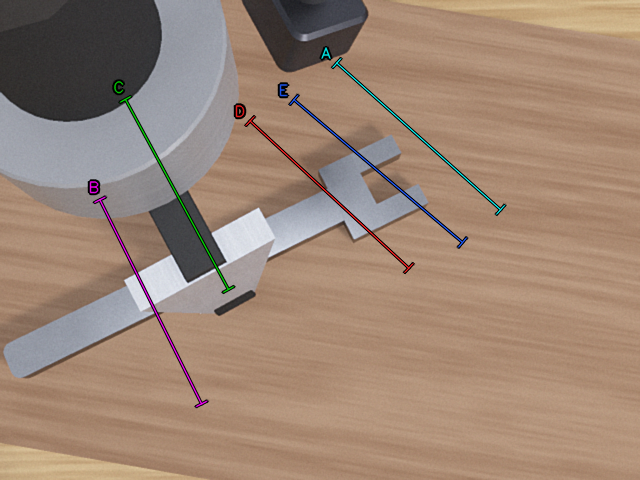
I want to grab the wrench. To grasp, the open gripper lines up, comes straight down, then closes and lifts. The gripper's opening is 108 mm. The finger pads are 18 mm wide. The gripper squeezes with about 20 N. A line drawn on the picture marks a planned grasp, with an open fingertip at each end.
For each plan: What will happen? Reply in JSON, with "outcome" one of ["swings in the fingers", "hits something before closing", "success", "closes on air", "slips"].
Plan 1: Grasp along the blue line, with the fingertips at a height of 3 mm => {"outcome": "swings in the fingers"}
